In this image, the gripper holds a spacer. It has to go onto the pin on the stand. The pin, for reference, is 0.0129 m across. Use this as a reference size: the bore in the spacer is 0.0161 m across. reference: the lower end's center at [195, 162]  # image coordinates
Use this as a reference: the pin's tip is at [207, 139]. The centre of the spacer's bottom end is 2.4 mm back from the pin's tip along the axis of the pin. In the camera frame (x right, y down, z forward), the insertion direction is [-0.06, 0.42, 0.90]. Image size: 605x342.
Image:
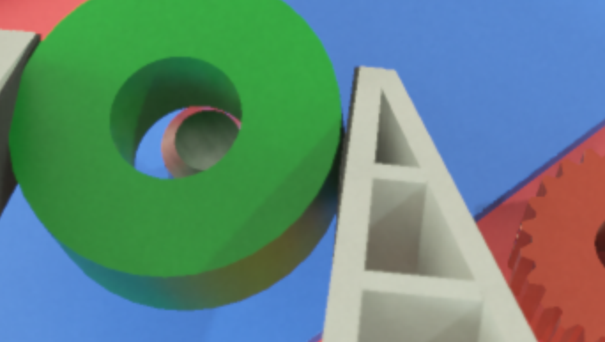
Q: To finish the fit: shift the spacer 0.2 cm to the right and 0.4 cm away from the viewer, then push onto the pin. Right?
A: Not yet. Tilt the spacer's top 3° to the right, pivoting on its lower end. Then make that move, and push it straight on.

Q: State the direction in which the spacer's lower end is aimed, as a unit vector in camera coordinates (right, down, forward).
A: [-0.01, 0.39, 0.92]

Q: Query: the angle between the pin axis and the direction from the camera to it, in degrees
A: 24

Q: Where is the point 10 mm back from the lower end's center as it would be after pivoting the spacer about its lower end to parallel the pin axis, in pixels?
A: [188, 132]

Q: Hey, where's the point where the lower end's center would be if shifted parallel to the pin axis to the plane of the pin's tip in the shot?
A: [197, 169]
